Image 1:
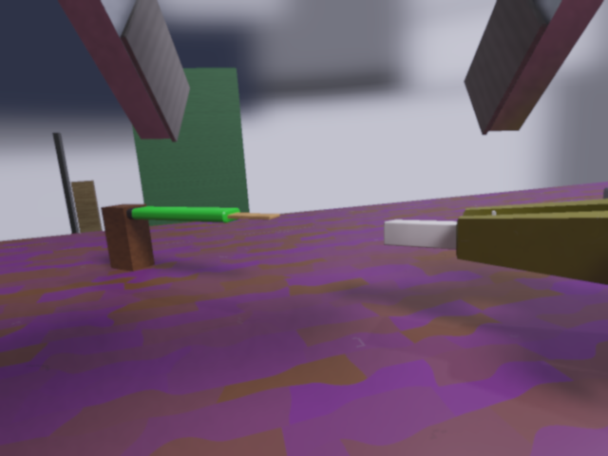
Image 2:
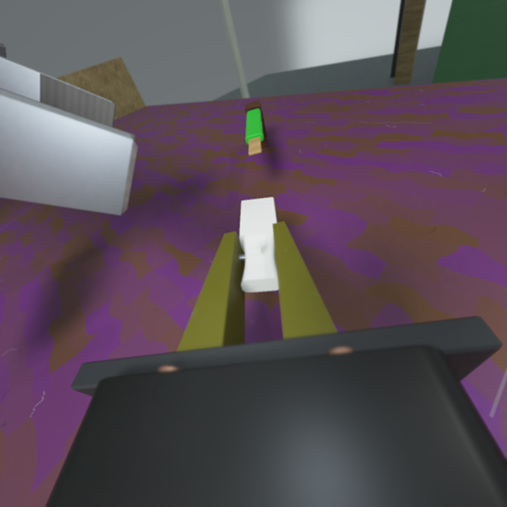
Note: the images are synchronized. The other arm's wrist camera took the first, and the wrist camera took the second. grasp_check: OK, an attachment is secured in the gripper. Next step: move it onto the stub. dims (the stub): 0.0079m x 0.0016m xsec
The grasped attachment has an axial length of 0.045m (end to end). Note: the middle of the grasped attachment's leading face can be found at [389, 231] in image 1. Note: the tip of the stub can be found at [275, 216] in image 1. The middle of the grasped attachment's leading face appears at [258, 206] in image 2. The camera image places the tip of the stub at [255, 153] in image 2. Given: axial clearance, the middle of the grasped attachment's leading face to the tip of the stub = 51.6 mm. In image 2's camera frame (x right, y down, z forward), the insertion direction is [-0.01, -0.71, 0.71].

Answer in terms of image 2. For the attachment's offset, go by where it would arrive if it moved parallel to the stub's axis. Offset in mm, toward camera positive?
-4.5 mm

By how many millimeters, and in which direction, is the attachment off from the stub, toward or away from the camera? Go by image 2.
4.5 mm away from the camera

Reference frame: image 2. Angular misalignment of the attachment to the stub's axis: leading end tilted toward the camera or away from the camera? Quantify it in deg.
0°

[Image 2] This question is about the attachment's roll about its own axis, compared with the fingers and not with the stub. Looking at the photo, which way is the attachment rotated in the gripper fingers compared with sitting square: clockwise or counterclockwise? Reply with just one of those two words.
clockwise

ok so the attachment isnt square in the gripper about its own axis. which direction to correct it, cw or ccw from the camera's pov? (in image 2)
ccw

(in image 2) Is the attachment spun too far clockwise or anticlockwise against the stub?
clockwise

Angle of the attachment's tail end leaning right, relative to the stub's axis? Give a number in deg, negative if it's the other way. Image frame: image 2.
0
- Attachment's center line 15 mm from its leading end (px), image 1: [431, 233]
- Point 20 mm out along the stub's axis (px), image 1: [314, 217]
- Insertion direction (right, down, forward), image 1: [-0.87, -0.04, 0.49]
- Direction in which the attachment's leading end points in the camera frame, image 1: [-0.87, -0.04, 0.49]
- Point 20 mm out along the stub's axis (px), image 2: [255, 167]
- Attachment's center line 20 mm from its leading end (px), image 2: [259, 234]
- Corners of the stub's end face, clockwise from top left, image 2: [248, 153], [261, 150], [261, 152], [249, 156]
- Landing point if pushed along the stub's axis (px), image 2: [256, 160]
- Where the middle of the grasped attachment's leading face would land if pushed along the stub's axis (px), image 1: [275, 226]

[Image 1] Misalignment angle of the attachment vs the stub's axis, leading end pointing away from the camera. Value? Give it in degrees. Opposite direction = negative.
0
